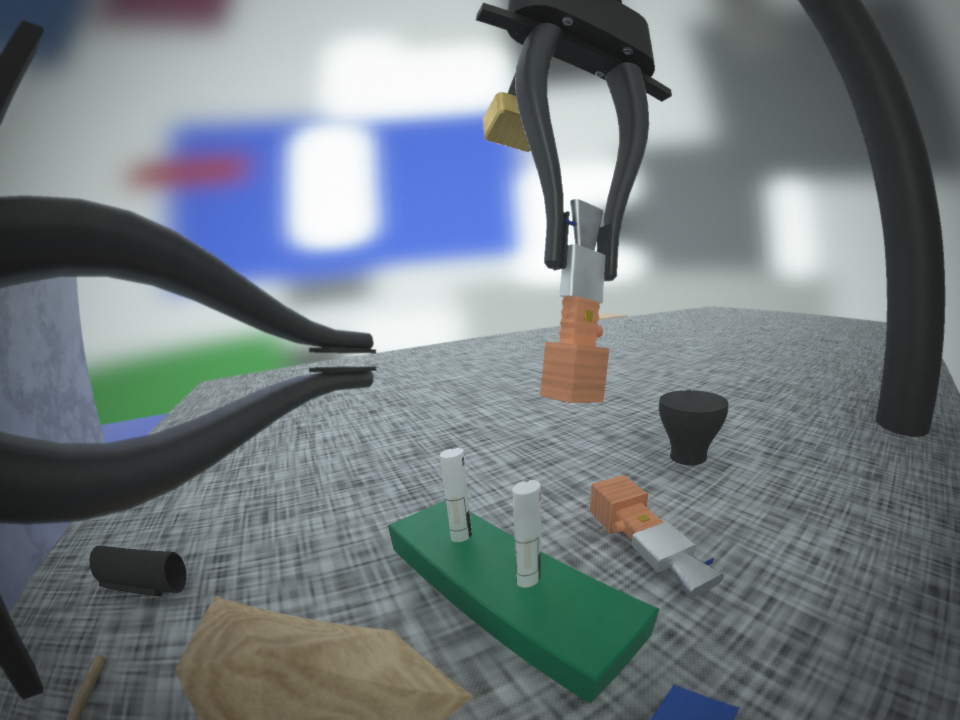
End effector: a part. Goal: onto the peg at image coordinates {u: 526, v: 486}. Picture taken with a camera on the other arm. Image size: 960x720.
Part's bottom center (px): (571, 399)
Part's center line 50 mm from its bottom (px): (583, 269)
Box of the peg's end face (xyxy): [512, 479, 540, 494]
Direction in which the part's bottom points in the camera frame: [-0.10, 0.99, 0.04]
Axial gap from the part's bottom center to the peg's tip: 13.3 mm
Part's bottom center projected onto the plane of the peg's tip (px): (571, 431)
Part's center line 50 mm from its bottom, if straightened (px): (566, 266)

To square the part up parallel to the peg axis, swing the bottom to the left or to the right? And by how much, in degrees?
Right, 8°

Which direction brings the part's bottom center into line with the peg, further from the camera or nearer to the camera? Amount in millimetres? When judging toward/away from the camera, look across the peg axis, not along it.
Nearer, 42.5 mm

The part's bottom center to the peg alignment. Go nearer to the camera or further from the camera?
Nearer

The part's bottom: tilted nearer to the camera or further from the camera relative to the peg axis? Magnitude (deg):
Nearer, 10°

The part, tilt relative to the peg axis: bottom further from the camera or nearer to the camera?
Nearer

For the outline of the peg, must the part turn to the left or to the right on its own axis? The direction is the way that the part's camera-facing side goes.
Right

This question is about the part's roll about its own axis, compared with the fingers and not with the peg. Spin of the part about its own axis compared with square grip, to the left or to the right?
Right

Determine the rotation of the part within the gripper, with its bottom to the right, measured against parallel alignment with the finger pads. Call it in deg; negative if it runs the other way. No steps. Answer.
0
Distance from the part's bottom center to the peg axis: 45.2 mm
